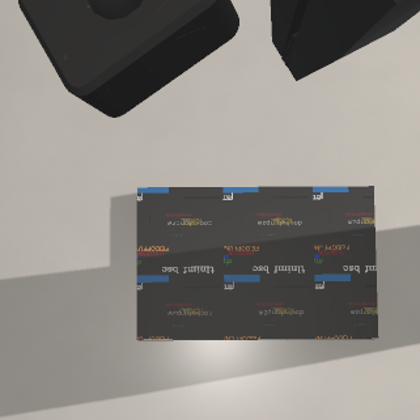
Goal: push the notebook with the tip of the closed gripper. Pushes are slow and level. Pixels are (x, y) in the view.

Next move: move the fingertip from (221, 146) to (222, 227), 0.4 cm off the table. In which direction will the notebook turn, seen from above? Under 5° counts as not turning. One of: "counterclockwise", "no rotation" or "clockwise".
counterclockwise
